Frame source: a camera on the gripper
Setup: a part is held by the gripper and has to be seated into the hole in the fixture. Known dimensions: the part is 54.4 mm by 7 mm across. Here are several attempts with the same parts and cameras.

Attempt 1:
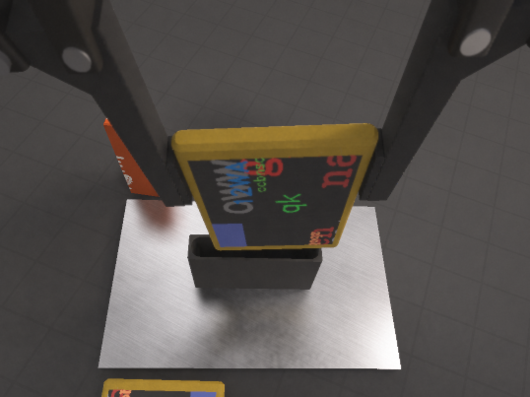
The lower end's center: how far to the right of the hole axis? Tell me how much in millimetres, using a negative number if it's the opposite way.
+8.6
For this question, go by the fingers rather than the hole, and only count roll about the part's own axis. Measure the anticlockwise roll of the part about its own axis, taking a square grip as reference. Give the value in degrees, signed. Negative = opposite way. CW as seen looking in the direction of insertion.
0.0
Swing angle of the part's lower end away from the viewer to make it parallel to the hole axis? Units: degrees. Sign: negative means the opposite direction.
-8.3
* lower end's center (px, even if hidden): (275, 243)
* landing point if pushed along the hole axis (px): (274, 248)
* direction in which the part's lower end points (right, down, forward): [0.04, 0.27, 0.96]

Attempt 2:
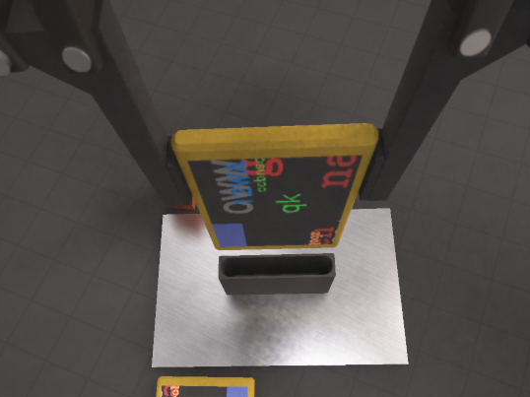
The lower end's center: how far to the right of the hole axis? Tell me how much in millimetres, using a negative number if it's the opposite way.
0.0
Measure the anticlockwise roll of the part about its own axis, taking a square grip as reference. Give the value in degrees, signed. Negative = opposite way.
0.0
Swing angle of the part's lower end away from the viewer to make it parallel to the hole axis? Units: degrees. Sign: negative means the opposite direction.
0.0
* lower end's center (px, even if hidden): (275, 243)
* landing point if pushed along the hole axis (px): (276, 266)
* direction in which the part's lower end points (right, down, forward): [0.04, 0.27, 0.96]

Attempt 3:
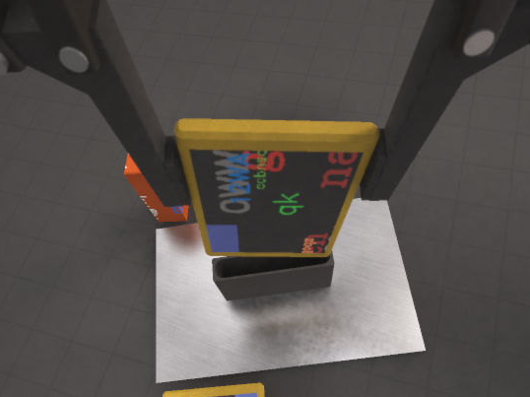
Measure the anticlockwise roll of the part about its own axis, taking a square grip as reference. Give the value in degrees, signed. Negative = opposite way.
-0.1
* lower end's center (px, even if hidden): (267, 250)
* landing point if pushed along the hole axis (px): (272, 270)
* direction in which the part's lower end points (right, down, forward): [-0.03, 0.36, 0.93]

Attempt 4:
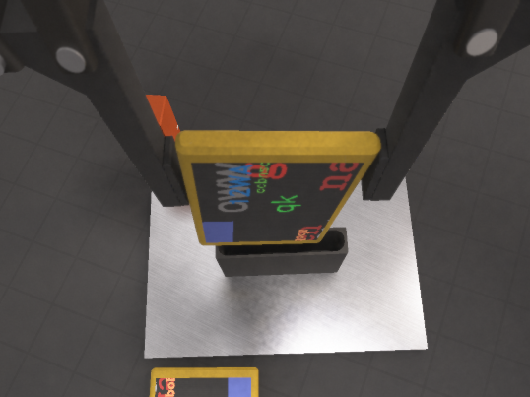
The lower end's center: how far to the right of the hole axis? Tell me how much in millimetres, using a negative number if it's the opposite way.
-8.8
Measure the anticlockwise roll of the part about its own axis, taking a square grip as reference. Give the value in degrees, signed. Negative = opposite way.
+2.7
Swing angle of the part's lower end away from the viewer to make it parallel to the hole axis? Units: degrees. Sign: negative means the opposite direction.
-0.4
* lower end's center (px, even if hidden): (260, 238)
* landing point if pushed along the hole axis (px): (261, 242)
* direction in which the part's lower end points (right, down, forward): [-0.09, 0.22, 0.97]

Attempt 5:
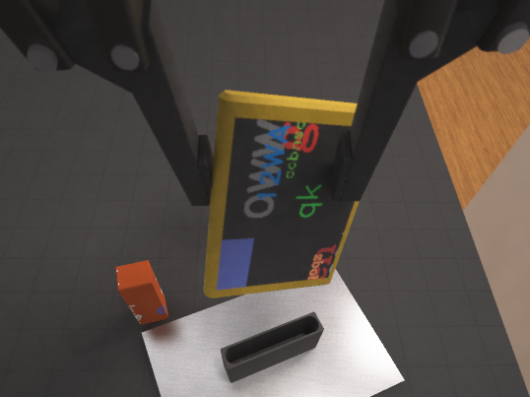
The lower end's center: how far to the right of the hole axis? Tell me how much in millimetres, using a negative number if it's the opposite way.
-4.5
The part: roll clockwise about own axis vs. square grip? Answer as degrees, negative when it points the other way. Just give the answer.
-22.2
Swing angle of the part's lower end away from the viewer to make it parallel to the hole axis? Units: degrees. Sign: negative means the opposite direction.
+23.0
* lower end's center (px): (270, 287)
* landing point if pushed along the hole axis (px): (264, 346)
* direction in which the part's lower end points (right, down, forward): [-0.16, 0.76, 0.63]
